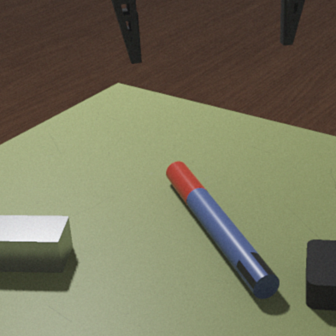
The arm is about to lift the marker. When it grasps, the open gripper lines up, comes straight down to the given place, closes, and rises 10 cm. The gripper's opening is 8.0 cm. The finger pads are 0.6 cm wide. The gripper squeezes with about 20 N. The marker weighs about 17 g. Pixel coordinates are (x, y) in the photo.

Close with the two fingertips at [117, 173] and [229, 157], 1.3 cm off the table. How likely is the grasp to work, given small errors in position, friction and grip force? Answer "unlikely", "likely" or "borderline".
borderline
